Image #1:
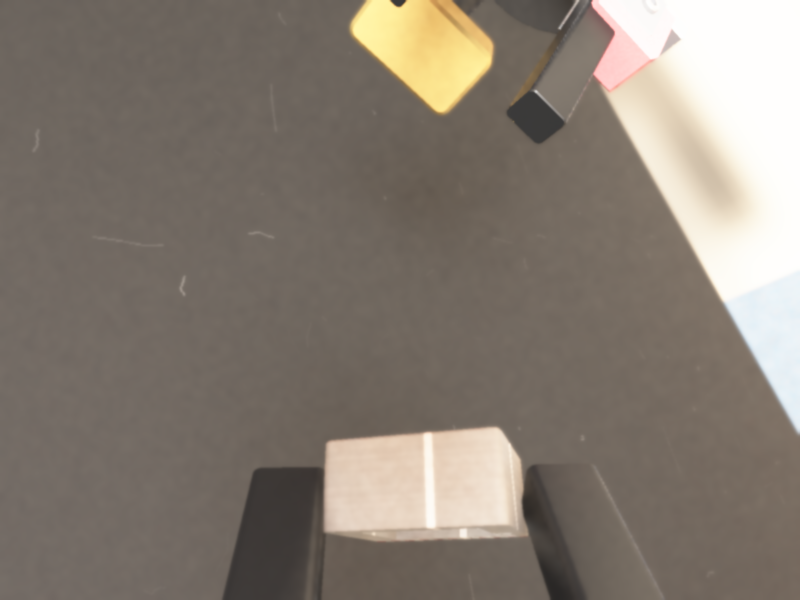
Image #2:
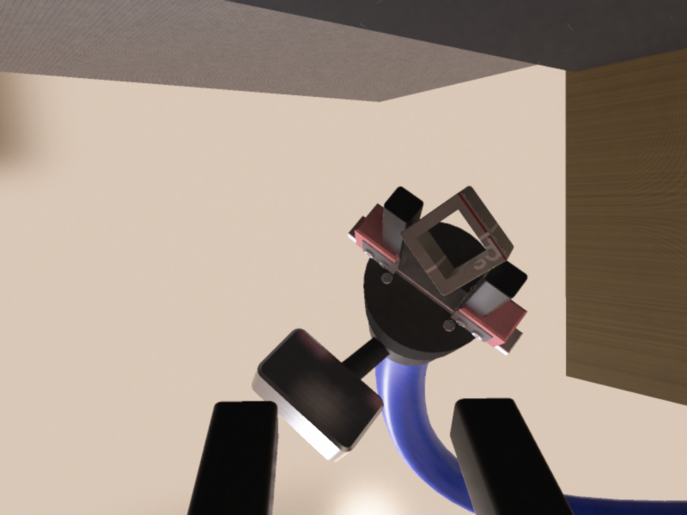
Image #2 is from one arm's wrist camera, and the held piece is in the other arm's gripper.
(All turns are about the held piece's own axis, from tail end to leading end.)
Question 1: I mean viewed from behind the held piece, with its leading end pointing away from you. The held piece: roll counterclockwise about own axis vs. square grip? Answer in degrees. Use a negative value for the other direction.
+21
